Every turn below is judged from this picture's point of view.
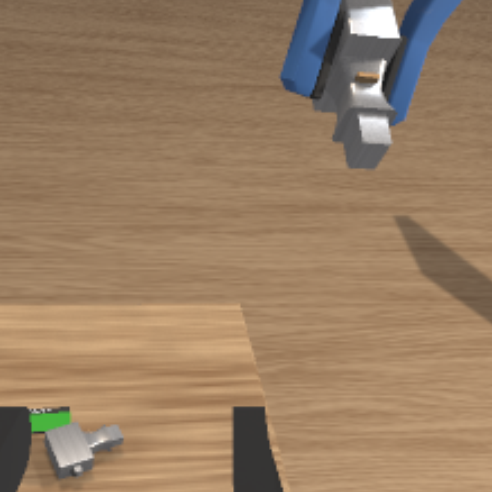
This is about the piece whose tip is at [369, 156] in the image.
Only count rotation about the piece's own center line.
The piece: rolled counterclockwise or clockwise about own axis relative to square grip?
counterclockwise
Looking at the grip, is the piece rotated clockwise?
no
